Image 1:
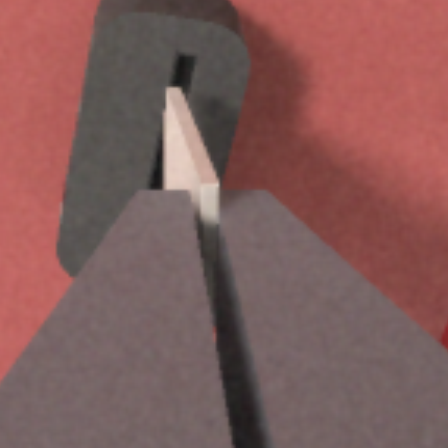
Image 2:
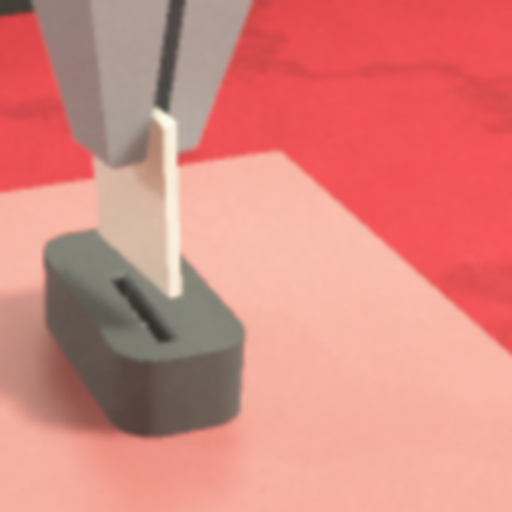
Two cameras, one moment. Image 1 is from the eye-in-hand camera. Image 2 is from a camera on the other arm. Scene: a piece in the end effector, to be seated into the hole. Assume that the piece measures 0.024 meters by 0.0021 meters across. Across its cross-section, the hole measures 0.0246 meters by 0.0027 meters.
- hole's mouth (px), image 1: (172, 129)
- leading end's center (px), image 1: (171, 161)
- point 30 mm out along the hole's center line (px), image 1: (179, 235)
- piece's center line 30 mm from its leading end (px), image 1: (205, 264)
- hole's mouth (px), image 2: (141, 306)
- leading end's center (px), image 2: (138, 263)
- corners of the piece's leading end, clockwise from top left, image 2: (98, 234), (108, 230), (180, 295), (169, 299)
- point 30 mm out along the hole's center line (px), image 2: (144, 142)
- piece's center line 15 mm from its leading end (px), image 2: (134, 187)
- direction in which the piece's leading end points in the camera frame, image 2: [0.07, 0.73, 0.68]
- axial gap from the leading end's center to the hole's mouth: 7 mm
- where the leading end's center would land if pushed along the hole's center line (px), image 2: (137, 301)
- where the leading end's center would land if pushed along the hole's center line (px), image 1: (170, 138)
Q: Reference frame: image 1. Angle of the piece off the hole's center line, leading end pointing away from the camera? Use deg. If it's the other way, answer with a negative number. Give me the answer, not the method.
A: +3
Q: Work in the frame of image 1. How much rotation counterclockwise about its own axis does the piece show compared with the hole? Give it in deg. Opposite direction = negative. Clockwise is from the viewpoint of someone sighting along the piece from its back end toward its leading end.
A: +10
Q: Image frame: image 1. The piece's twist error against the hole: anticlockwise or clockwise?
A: The twist error is anticlockwise.
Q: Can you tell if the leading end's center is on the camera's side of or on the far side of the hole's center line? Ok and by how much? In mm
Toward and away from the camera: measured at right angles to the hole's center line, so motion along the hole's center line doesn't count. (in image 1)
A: far side, 2 mm
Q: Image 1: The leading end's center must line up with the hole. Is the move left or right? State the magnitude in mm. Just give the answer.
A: 0 mm
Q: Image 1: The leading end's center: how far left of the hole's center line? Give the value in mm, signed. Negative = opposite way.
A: 0
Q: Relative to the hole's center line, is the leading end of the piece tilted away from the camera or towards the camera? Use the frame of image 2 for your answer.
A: away
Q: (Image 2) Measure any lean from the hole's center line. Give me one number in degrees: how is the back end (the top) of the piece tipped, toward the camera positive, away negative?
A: +7°
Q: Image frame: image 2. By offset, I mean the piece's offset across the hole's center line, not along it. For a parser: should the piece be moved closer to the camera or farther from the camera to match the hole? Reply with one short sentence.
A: It should be moved closer to the camera.
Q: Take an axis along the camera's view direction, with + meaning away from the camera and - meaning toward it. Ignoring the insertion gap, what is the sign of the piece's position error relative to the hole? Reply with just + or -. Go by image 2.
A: +
